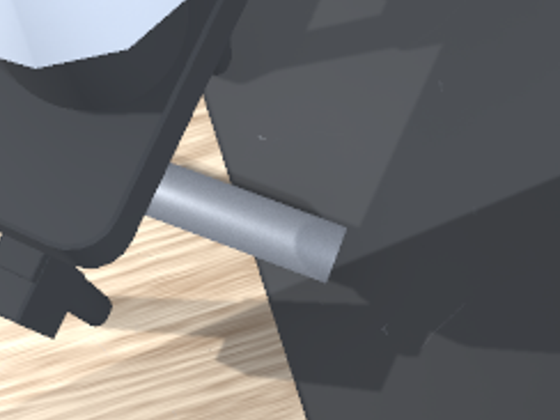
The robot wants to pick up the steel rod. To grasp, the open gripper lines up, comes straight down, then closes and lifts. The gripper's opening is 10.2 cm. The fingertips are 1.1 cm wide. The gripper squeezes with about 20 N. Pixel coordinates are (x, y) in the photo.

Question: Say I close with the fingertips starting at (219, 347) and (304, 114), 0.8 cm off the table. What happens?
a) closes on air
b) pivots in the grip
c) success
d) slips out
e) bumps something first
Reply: c
